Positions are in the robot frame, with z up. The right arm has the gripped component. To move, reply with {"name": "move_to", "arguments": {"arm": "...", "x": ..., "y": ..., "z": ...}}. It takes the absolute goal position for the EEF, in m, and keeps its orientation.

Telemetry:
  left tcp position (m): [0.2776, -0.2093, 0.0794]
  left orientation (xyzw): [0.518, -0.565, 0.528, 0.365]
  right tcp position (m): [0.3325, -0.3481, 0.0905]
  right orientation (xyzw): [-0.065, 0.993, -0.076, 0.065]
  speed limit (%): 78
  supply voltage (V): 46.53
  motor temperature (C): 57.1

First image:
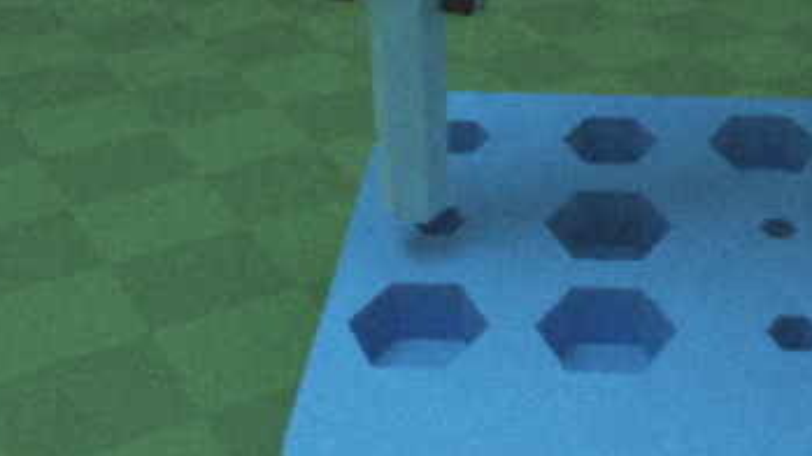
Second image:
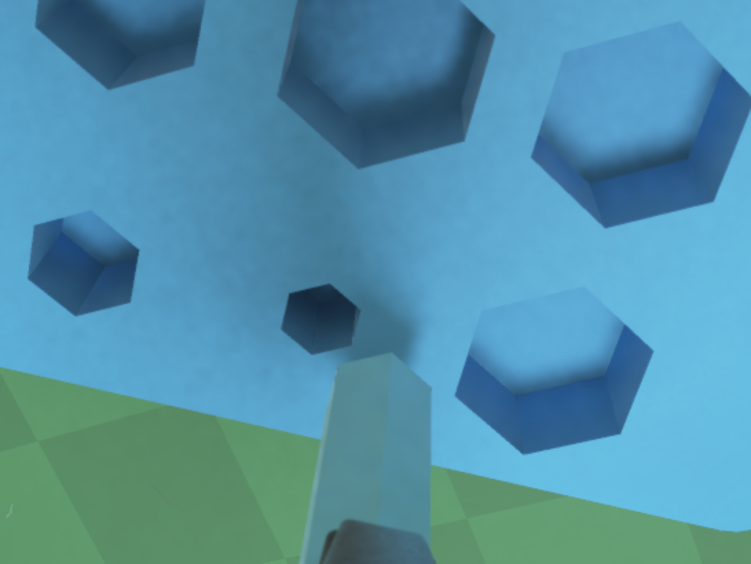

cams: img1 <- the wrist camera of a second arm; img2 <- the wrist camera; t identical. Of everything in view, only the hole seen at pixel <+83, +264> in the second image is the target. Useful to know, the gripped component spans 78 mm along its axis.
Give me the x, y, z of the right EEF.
[0.3325, -0.3481, 0.0905]
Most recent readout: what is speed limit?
78%
